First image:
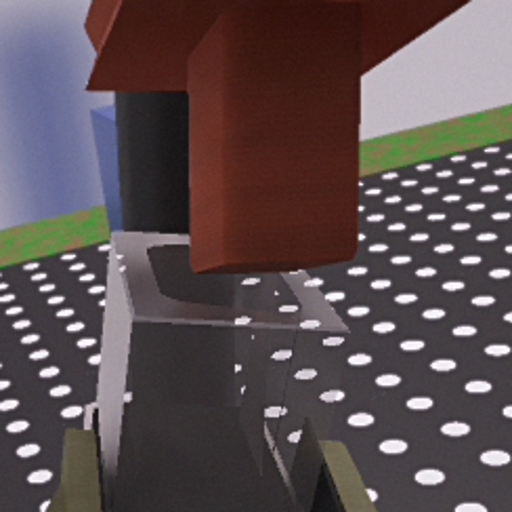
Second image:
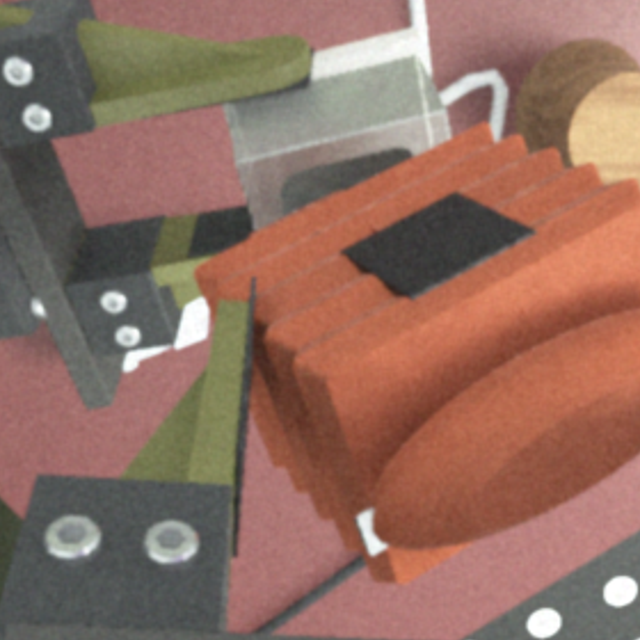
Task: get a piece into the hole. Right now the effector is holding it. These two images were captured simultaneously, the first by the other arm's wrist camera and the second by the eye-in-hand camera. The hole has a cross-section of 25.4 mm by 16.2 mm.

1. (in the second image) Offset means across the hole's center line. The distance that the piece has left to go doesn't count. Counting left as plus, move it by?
-9.2 mm

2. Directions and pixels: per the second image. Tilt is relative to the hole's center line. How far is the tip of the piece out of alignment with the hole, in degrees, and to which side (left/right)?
21.5 degrees, left

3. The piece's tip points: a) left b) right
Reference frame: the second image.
a

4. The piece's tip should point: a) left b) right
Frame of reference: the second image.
b

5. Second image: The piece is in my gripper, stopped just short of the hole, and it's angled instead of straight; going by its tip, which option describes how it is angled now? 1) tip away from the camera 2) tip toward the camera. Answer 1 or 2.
1

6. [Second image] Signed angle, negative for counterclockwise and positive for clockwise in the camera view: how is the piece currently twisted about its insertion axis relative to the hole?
-3.0°

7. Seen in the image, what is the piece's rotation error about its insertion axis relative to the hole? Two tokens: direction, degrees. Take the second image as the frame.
anticlockwise 3.0

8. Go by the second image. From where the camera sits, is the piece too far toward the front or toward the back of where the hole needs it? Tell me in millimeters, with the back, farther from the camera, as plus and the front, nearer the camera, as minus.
+3.3 mm

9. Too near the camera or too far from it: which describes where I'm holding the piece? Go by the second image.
Too far from it.

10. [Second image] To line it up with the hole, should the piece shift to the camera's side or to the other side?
the camera's side
